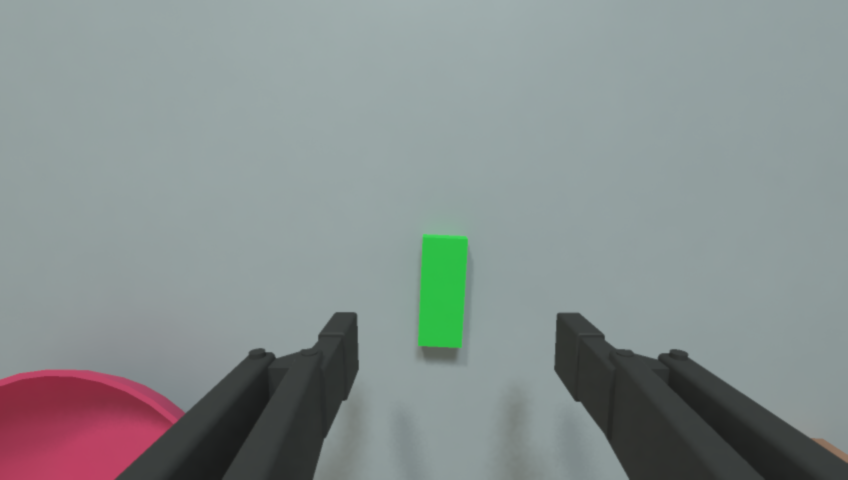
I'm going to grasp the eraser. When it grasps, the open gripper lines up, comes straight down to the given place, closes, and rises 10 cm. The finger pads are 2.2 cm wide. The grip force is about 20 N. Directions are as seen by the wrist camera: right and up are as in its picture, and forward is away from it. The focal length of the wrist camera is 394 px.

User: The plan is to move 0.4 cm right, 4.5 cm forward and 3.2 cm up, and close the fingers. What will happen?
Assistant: It's held firmly, and lifts cleanly.
